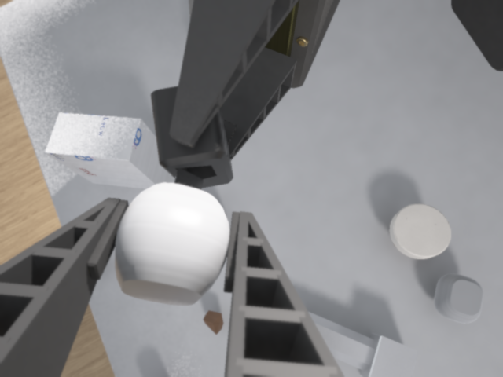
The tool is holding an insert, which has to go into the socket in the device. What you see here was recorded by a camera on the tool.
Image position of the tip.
[186, 184]

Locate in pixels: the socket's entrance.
[198, 173]

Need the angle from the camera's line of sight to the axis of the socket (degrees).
75°

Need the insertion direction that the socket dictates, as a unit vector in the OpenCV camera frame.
[-0.17, -0.97, 0.19]

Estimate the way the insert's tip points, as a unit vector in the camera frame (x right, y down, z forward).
[0.11, -0.85, 0.51]

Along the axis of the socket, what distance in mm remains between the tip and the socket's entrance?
3.5 mm

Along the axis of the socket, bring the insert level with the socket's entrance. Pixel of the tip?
[185, 174]

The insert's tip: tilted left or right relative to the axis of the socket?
right

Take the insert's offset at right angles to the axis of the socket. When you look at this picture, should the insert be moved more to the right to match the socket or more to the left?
right

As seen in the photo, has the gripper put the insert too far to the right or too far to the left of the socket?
It has put it too far to the left.

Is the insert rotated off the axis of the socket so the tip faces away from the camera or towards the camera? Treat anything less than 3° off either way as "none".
away

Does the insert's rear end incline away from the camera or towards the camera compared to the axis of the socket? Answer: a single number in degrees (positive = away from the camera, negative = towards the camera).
-18

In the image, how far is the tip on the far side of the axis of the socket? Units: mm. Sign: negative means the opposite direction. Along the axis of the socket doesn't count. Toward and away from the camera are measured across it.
-1.3

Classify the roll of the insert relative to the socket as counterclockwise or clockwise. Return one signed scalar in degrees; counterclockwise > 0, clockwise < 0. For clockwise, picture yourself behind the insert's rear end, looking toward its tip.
-22

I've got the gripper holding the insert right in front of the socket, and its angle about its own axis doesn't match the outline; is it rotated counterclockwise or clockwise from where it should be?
It's rotated 22° clockwise from where it should be.
